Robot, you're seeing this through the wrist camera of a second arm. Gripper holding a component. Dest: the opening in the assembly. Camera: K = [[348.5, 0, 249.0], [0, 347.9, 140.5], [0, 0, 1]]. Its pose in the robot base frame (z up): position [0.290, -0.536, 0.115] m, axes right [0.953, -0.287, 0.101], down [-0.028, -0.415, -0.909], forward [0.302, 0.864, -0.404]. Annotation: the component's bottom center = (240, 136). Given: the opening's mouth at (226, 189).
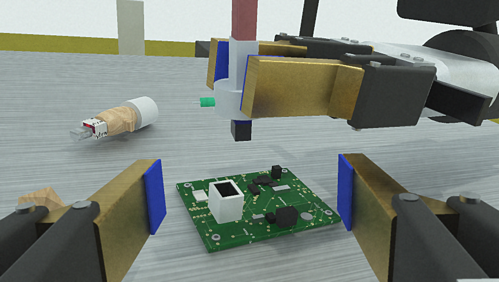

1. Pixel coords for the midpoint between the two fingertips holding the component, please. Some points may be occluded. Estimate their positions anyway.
(229, 74)
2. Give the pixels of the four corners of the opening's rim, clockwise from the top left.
(214, 184), (229, 182), (238, 194), (222, 196)
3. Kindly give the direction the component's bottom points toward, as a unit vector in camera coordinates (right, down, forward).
[-0.04, 0.91, 0.40]
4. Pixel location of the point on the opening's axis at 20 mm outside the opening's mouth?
(229, 154)
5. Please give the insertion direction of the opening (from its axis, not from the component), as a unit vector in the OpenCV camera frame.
[-0.10, 0.91, 0.40]
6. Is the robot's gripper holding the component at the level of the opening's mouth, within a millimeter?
no
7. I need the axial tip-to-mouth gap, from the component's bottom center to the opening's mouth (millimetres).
29.7
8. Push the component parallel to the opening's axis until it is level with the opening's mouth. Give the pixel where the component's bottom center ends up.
(235, 188)
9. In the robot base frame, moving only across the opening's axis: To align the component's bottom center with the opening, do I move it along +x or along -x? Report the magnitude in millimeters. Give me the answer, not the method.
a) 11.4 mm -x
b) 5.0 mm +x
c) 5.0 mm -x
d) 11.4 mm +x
c
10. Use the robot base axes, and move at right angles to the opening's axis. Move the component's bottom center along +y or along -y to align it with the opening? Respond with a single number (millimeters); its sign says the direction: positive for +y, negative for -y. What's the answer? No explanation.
-0.5
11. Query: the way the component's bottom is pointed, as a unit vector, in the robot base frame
[0.06, -0.02, -1.00]
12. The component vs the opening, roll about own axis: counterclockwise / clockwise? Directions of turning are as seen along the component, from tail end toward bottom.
clockwise
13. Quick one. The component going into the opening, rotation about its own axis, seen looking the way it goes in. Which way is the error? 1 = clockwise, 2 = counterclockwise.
1
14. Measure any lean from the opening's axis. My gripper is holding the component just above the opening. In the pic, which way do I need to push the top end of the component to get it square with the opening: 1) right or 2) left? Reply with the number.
1
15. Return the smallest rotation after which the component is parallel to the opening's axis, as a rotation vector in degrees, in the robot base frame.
[1, 4, 0]
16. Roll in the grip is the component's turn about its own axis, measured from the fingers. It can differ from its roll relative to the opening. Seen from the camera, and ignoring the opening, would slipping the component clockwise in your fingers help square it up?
No
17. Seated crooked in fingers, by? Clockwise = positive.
+17°
